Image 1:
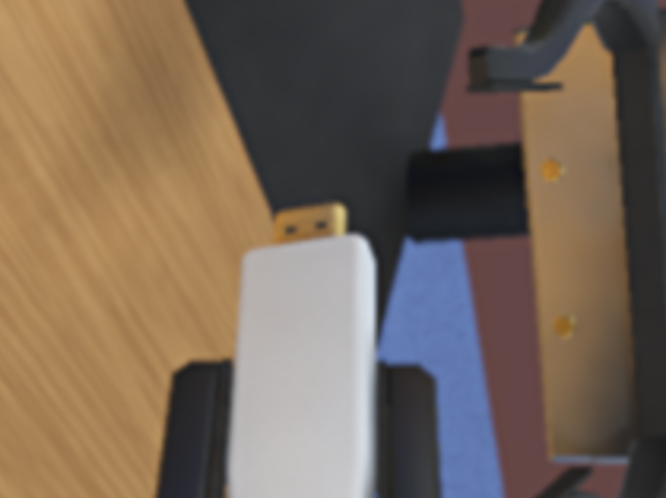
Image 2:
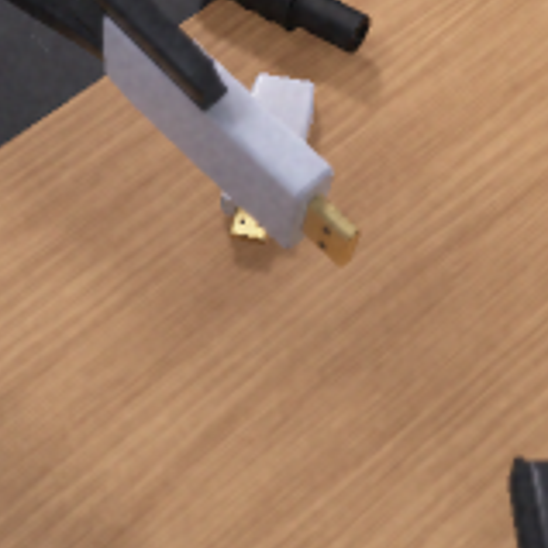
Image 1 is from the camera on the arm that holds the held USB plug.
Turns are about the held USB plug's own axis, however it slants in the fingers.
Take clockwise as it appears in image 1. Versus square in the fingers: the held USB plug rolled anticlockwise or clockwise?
anticlockwise
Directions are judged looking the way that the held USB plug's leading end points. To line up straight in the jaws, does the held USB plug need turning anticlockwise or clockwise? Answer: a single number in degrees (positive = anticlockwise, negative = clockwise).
-14
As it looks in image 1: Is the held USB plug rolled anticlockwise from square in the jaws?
yes
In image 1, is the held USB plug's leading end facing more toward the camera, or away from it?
away
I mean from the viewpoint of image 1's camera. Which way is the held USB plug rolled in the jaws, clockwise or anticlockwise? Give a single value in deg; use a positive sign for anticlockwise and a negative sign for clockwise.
14
